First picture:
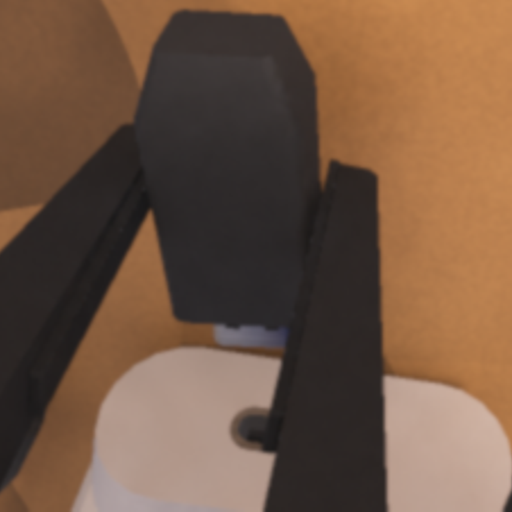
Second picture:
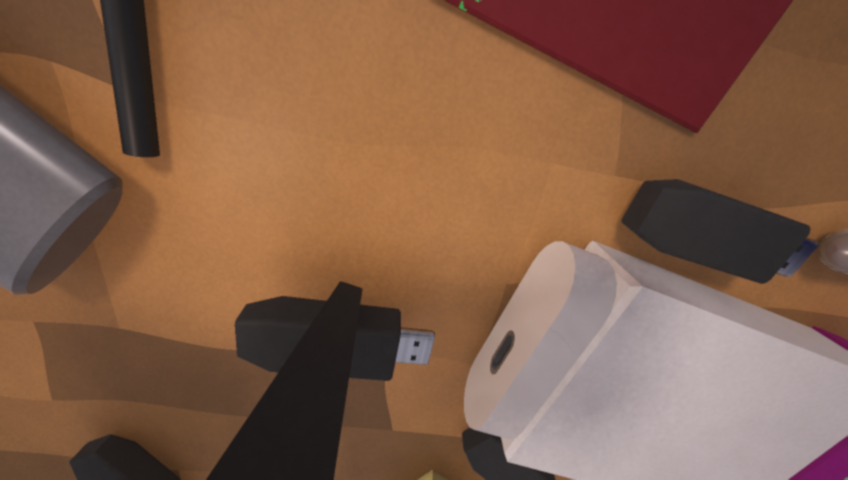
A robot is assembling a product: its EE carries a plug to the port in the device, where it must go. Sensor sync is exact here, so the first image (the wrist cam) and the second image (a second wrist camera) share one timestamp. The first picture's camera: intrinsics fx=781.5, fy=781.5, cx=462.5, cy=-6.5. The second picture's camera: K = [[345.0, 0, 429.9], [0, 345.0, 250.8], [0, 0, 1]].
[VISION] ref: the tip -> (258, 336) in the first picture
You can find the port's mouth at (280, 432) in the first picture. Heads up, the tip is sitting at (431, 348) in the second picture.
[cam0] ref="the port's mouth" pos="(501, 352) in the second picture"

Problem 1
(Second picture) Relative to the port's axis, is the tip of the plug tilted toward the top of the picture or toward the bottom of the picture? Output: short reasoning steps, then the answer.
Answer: Tip at (431, 348)
30 mm back along its center line: (274, 333)
If it were straight, that would be at (281, 301)
The difference has a component of 33.1 px toward the bottom of the picture
At about 5.62 px/mm, that's 33.1 / 5.62 = 5.9 mm
Its tail end leans asin(5.9 / 30) = 11° that way, so its tip points toward the top of the picture
Final answer: up
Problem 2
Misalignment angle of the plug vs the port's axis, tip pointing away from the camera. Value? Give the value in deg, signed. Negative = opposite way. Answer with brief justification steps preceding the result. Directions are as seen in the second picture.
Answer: If it were straight, the plug would be seen about 75° from end-on
It's seen about 79° from end-on
Its tail end leans 79 - 75 = 4° further from the camera, so its tip points nearer to the camera
Final answer: -4
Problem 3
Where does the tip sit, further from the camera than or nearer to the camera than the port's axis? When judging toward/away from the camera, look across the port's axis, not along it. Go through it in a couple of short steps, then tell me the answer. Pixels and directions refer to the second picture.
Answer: The second picture: tip at (431, 348), port at (501, 352)
The first picture: tip at (258, 336), port at (280, 432)
Let g be the gap along the axis, d the offset away from the second picture's camera, and s the offset downward in the second picture
s ≈ 3.3 mm
In the second picture it looks 13.5 mm out along the axis: 0.9 g + 0.43 d - 0.01 s = 13.5
In the first picture it looks -4.2 mm across the axis (right is positive): -0.63 d - 0.78 s = -4.2
Solving: g = 13.8 mm, d = 2.6 mm
Final answer: further
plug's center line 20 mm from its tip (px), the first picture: (239, 186)
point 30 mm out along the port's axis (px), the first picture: (329, 220)
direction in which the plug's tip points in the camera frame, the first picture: [-0.06, 0.86, 0.51]
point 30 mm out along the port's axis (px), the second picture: (359, 306)
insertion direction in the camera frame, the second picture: [0.93, 0.34, 0.17]
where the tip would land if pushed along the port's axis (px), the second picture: (492, 367)
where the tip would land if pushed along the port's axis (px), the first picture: (240, 425)
